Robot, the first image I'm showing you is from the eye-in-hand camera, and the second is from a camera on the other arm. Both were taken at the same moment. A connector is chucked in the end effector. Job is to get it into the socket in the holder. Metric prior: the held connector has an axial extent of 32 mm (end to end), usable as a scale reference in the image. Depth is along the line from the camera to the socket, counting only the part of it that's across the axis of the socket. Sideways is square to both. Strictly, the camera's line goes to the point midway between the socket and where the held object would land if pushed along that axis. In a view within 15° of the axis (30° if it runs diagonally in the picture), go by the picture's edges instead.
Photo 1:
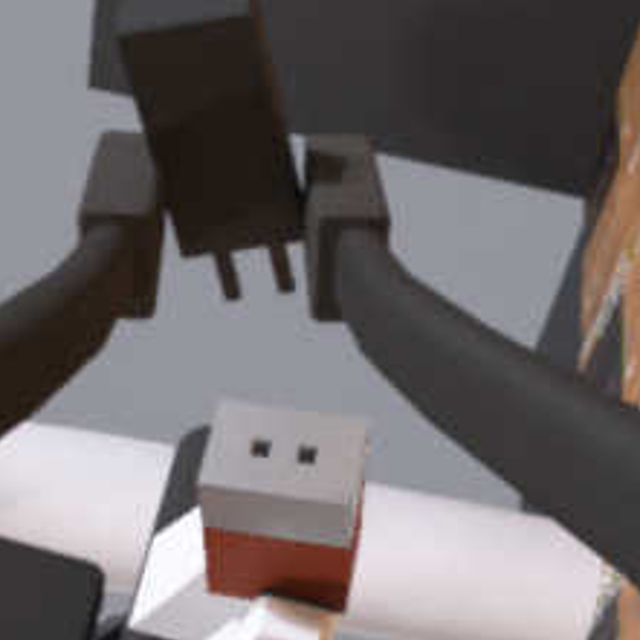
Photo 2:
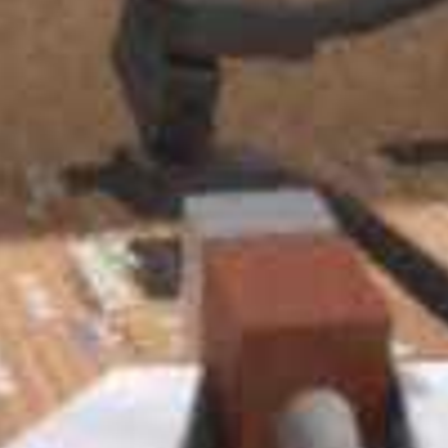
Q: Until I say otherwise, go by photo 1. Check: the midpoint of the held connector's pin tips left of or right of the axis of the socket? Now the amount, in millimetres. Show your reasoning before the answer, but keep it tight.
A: Tip at (260, 291), socket at (284, 451)
Gap along the axis ≈ 26.0 mm
Pushed straight in, it lands at (264, 452)
Its miss has a component of 19.3 px left
Scale that way ≈ 9.33 px/mm
Offset = 19.3 / 9.33 = 2.1 mm
Answer: Left, 2.1 mm
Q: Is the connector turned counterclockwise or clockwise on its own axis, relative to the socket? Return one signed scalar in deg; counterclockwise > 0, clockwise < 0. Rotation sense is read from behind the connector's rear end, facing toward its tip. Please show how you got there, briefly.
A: Across its tip, its midline runs from (225, 296) to (294, 286)
Matched to the socket, that would run from (226, 291) to (294, 291)
So it's rolled about 11° counterclockwise
Answer: 11
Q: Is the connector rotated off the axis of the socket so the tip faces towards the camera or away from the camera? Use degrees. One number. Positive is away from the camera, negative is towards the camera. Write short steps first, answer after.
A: If it were straight, the connector would be seen about 42° from end-on
It's seen about 49° from end-on
Its rear end leans 49 - 42 = 7° away from the camera, so its tip points towards the camera
Answer: -7
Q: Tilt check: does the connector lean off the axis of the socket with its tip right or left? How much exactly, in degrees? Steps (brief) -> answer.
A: Tip at (260, 291)
30 mm back along its center line: (189, 22)
If it were straight, that would be at (252, 38)
The difference has a component of 63.8 px left
At about 12.39 px/mm, that's 63.8 / 12.39 = 5.1 mm
Its rear end leans asin(5.1 / 30) = 10° that way, so its tip points right
Answer: Right, 10 degrees
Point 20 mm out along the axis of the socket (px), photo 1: (282, 331)
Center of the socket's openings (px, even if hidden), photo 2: (247, 281)
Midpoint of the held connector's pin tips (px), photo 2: (202, 154)
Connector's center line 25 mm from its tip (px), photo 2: (153, 44)
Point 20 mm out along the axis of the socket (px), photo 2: (206, 194)
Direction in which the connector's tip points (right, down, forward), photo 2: [0.30, 0.38, -0.87]
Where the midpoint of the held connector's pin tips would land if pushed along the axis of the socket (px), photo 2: (254, 260)
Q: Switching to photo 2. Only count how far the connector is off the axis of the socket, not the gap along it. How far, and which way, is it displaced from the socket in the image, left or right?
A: 1.4 mm right
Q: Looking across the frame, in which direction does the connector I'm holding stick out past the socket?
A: To the right.
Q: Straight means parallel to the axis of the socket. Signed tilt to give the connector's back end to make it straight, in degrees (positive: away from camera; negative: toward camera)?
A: +12°
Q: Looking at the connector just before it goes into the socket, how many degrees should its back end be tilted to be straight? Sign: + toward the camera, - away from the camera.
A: -12°
